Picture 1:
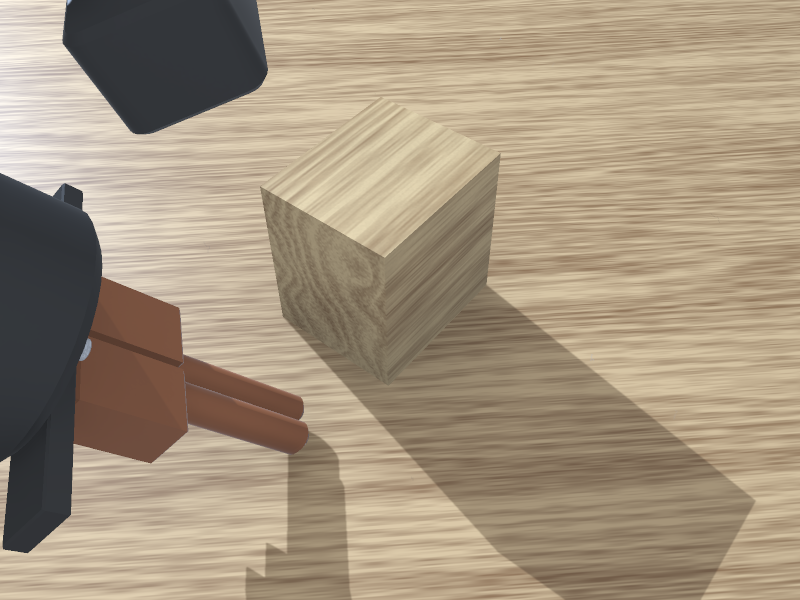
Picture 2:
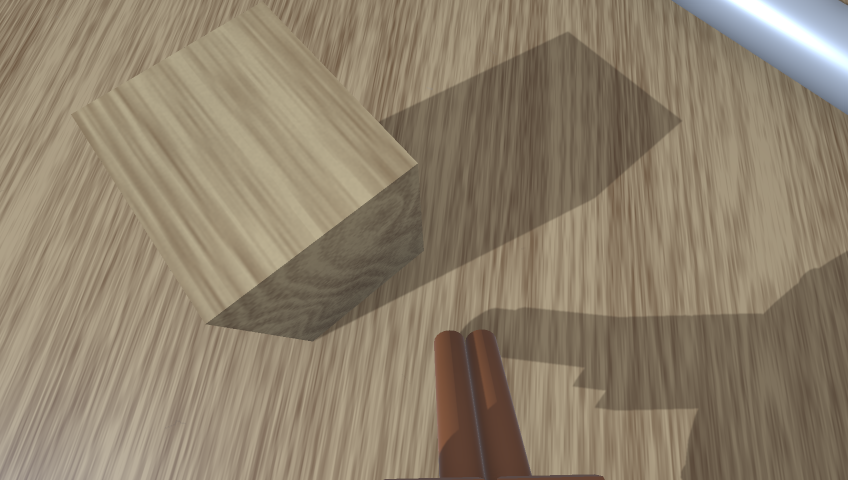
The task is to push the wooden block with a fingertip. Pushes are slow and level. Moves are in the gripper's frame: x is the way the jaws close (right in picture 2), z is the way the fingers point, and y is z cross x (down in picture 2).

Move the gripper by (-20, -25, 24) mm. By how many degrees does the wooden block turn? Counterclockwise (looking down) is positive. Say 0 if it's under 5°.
15

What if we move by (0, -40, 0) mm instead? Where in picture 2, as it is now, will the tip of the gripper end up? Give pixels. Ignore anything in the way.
(467, 216)

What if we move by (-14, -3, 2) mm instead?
(417, 329)
